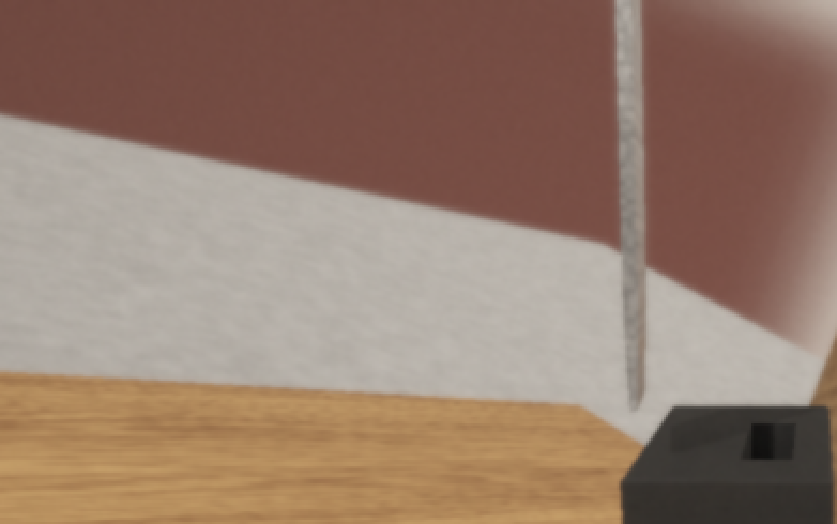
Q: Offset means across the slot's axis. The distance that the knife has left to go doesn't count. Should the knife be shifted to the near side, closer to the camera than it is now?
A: No
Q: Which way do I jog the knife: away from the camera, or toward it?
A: away
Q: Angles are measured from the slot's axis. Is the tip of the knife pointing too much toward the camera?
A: Yes
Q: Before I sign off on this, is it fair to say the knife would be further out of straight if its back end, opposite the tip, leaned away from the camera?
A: Yes
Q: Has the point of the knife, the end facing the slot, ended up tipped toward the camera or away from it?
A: Toward the camera
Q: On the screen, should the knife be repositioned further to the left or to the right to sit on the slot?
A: It should be repositioned further to the right.
